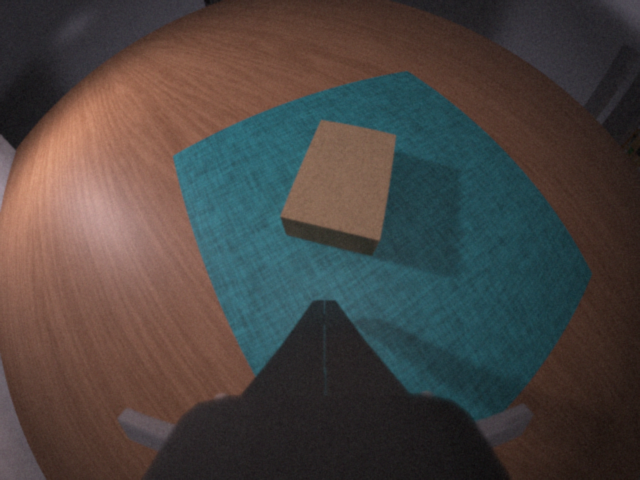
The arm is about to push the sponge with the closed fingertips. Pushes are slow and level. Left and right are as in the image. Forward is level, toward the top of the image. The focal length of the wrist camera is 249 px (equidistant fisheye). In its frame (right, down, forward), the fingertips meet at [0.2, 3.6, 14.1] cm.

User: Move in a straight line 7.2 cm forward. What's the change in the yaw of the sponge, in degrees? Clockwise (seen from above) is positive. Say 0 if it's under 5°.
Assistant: 8
